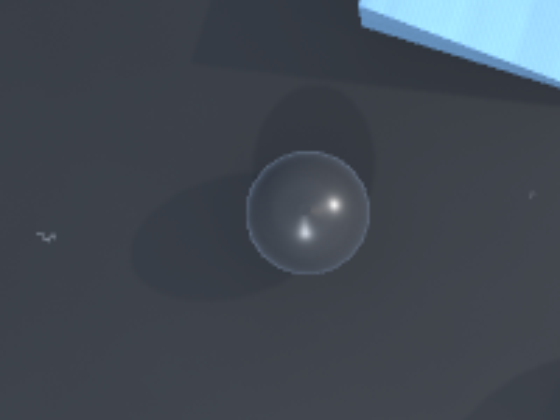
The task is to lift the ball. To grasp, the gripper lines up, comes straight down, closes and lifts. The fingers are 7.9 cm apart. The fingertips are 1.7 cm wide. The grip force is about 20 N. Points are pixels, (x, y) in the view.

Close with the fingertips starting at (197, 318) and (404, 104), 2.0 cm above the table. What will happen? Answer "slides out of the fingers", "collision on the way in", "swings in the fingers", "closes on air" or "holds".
holds
